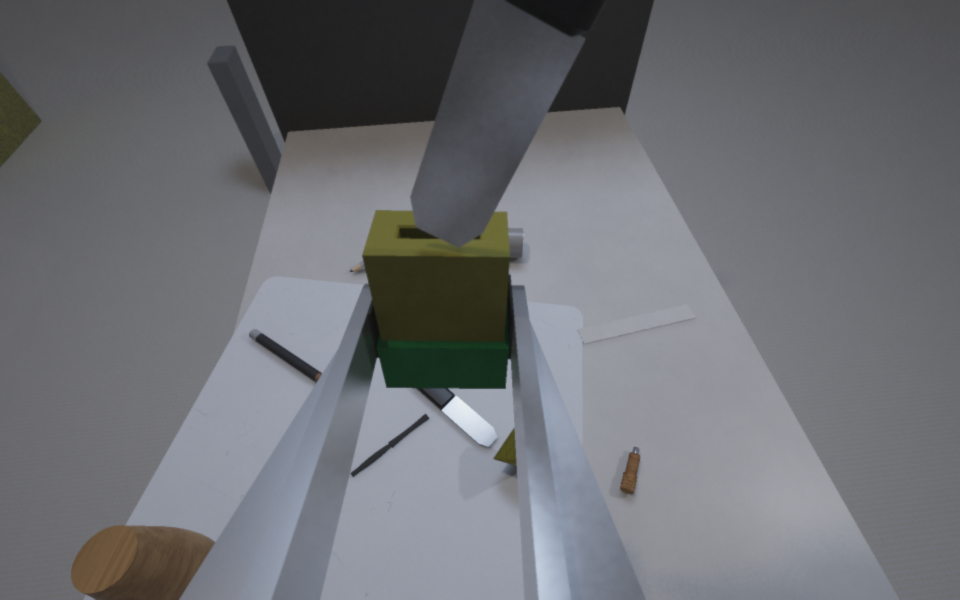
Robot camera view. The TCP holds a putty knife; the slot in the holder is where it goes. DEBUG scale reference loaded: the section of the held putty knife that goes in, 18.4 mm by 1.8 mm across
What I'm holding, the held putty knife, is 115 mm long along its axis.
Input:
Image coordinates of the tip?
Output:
[438, 236]

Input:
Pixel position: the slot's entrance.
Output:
[438, 232]

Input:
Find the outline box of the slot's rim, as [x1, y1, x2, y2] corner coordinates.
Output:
[396, 226, 480, 238]

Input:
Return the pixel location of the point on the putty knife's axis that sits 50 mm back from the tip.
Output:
[528, 25]

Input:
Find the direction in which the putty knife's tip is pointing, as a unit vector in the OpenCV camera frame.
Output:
[-0.36, 0.57, 0.74]

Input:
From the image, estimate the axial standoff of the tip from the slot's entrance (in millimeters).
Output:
3.6 mm

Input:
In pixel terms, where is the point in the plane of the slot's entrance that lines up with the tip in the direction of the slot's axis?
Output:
[438, 248]

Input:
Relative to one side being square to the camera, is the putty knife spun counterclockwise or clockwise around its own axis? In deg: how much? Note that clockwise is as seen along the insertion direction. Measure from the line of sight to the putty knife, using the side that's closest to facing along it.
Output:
Clockwise, 2.9 degrees

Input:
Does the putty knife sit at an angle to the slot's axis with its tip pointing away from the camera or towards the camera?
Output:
Away

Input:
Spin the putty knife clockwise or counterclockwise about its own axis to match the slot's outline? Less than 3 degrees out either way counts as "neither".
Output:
Counterclockwise

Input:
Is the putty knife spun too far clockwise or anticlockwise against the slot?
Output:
clockwise

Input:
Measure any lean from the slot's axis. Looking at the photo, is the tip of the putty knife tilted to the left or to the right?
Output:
To the left.

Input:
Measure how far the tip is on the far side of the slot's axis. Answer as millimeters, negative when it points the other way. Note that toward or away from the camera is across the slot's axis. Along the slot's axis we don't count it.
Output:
-6.7

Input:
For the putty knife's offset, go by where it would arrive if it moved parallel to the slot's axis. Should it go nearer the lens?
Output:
No
